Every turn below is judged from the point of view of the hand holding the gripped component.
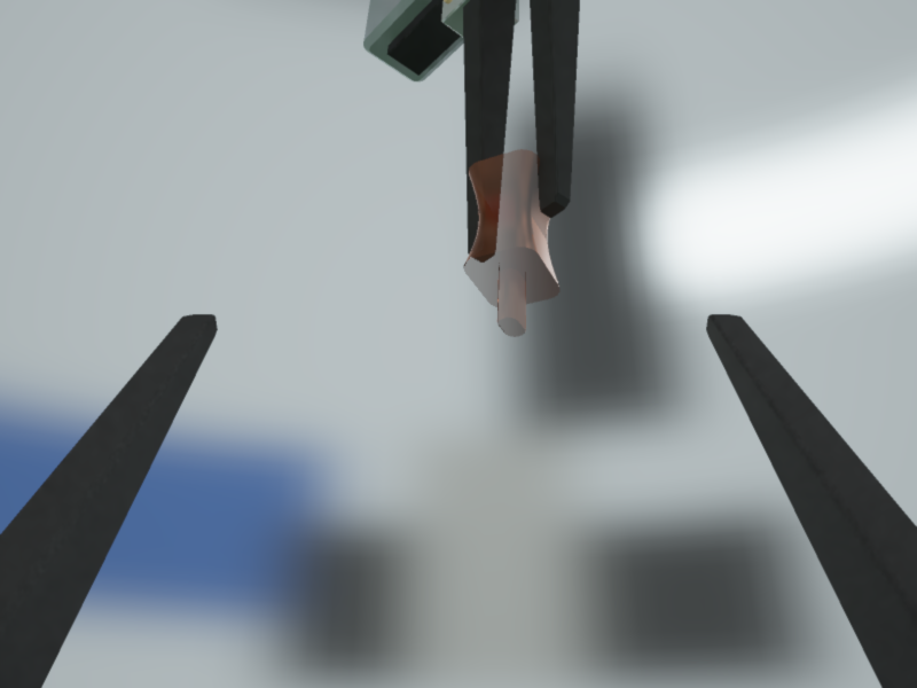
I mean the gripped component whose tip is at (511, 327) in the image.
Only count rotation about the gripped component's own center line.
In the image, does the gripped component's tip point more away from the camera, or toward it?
Toward
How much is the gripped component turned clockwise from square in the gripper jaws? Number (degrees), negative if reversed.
-24
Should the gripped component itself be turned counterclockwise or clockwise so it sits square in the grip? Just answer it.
Clockwise
